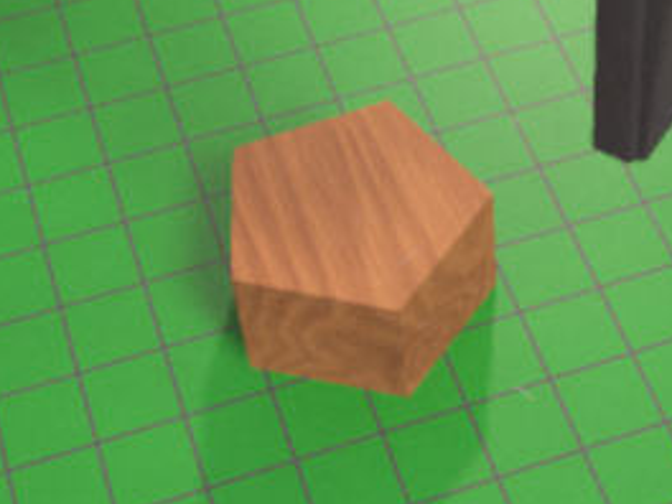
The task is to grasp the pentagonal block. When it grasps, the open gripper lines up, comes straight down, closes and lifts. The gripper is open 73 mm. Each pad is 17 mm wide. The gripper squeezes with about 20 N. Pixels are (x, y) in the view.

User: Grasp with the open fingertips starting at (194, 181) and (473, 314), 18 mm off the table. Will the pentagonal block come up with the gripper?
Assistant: Yes.
